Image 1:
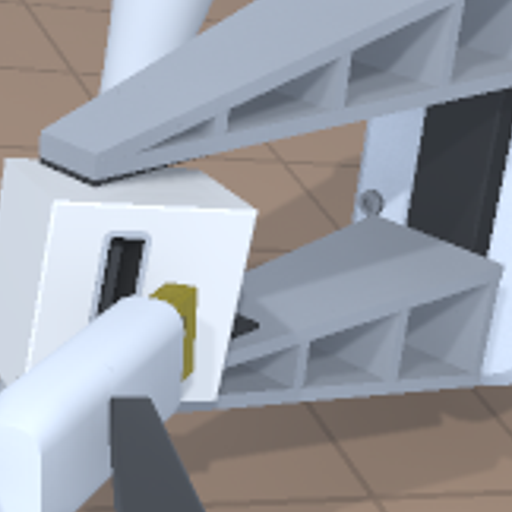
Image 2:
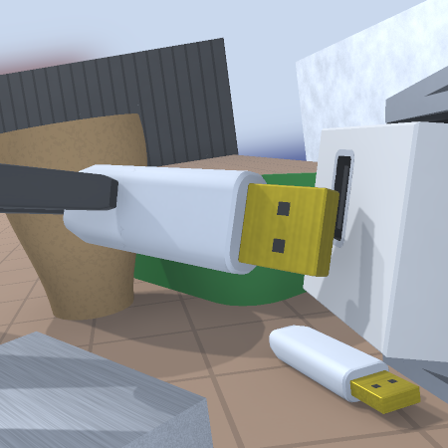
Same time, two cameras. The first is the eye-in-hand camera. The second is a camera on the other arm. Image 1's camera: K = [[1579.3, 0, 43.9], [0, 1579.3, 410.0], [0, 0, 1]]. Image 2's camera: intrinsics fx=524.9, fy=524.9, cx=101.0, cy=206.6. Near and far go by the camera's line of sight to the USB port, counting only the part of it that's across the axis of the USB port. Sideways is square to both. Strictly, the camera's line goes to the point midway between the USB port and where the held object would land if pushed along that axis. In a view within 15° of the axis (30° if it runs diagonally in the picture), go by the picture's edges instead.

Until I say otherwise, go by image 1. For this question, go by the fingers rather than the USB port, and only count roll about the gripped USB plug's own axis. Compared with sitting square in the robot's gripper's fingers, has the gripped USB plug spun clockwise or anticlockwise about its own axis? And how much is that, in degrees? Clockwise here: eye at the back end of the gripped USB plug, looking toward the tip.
clockwise, 1°
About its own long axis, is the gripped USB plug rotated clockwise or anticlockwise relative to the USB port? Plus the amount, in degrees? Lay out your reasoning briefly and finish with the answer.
Across its tip, its midline runs from (163,324) to (196,329)
Matched to the USB port, that would run from (164,322) to (195,332)
So it's rolled about 9° anticlockwise
Answer: anticlockwise, 9°
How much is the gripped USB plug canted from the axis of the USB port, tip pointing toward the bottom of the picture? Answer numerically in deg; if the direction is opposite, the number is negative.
-27
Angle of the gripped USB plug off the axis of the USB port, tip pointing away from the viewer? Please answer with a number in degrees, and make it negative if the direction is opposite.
+37
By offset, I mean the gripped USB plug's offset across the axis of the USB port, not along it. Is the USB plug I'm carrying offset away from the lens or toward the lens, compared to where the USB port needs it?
It's offset away from the lens.
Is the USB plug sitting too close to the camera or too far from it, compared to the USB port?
Too far
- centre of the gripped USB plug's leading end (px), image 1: (180,327)
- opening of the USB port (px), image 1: (119,283)
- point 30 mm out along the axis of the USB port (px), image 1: (219,376)
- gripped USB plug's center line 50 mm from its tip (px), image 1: (15,472)
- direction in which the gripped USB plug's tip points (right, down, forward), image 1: [0.42, -0.35, 0.84]
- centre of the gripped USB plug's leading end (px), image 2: (327,233)
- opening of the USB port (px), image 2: (339,197)
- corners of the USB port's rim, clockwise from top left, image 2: (338,155), (352,156), (341,241), (328,235)
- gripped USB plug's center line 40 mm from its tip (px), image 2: (121,207)
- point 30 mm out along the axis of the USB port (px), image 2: (139,183)
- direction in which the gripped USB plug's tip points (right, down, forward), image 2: [0.68, 0.09, -0.73]
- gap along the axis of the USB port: 4.2 mm
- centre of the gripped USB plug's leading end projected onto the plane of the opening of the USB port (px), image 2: (358,235)
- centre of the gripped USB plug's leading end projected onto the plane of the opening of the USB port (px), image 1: (167,315)
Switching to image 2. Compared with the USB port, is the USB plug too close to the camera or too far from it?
Too close
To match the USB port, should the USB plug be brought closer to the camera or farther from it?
Farther
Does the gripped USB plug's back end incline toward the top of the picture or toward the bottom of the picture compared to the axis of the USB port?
up
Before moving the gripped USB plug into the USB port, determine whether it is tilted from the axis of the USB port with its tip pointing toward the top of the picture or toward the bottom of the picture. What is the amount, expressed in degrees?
down, 2°
